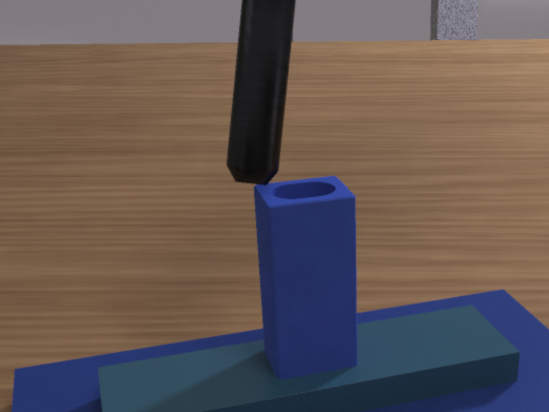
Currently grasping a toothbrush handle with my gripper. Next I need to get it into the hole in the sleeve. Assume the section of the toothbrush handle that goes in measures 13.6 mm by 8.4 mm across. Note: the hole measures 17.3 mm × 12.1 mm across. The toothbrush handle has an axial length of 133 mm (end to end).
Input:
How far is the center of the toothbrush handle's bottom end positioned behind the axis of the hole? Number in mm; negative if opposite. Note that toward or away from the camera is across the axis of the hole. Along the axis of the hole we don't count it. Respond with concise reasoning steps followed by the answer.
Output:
Lower end at x=251, y=183, hole at x=303, y=190
Gap along the axis ≈ 3.5 mm
Pushed straight in, it lands at x=251, y=196
Its miss has a component of 3.7 px toward the viewer
Scale that way ≈ 1.26 px/mm
Offset = 3.7 / 1.26 = 2.9 mm
=> -2.9
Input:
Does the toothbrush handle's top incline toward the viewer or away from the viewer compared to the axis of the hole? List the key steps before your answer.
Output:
If it were straight, the toothbrush handle would be seen about 71° from end-on
It's seen about 90° from end-on
Its top leans 90 - 71 = 19° away from the viewer, so its lower end points toward the viewer
=> away
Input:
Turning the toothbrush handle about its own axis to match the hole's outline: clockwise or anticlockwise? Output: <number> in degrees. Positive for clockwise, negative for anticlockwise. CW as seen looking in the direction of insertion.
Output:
-2
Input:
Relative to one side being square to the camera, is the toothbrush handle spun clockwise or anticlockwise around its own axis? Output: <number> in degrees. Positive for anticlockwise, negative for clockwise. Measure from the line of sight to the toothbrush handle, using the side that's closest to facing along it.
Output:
10
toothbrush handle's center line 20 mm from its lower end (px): x=258, y=105
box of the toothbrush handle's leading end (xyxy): [235, 181, 266, 185]
